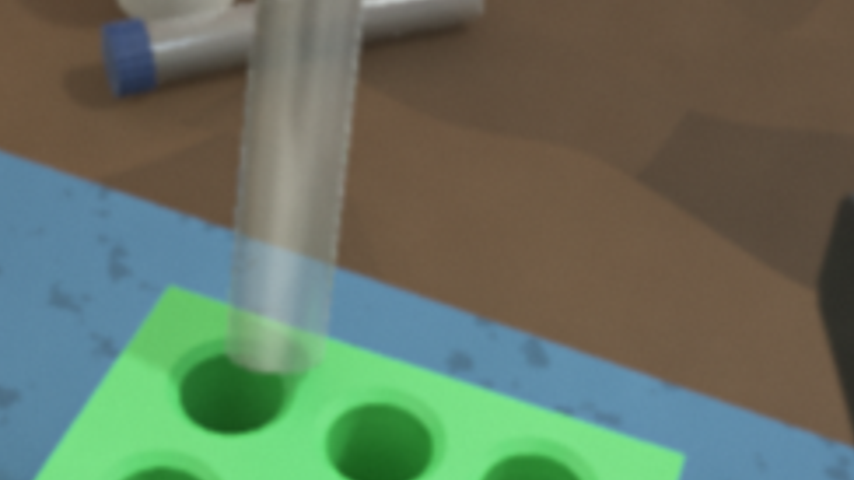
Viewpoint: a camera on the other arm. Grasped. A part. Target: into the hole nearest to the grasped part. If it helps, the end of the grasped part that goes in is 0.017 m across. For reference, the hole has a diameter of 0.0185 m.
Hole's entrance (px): [231, 386]
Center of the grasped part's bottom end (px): [274, 357]
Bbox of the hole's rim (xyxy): [177, 345, 285, 428]
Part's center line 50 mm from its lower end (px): [302, 69]
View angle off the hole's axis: 39.8°
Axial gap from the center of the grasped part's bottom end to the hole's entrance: 3.5 mm
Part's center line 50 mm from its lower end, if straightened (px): [277, 130]
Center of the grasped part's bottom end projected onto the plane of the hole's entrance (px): [273, 370]
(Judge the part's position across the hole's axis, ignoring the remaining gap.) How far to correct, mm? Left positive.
7.4 mm
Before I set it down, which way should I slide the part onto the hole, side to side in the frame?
Left
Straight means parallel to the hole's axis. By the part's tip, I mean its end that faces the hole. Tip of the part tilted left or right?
Left
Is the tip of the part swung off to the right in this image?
No.
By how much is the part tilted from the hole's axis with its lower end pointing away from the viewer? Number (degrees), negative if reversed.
-25.7
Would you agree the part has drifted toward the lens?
No
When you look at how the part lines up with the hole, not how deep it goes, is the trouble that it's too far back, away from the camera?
Yes
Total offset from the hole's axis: 8.2 mm
